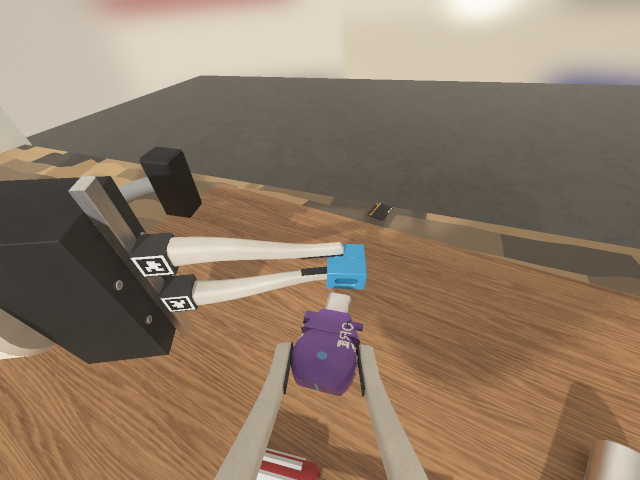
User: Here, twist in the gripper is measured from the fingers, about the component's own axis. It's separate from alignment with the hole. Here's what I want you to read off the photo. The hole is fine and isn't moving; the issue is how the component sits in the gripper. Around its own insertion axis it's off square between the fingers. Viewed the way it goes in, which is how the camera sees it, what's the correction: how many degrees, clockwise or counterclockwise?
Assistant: 7 degrees clockwise
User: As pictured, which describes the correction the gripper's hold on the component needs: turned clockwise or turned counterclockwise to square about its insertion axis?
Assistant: It needs to be turned clockwise.
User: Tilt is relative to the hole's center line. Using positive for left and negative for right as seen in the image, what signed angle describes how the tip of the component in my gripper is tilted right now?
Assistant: -13°
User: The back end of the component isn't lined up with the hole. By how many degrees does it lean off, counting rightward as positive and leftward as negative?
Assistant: -13°
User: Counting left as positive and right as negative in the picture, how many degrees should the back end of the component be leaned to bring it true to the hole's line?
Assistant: -13°
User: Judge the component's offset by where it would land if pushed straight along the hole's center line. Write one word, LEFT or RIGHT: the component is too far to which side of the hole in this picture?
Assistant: LEFT
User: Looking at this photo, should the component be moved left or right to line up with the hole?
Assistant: It should be moved right.
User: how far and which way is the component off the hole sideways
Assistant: 3.8 mm left
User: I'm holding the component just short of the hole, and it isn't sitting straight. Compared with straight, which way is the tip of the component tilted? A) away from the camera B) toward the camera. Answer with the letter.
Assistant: B
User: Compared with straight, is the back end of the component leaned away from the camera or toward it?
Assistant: Away from the camera
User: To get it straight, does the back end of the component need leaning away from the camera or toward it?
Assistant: Toward the camera
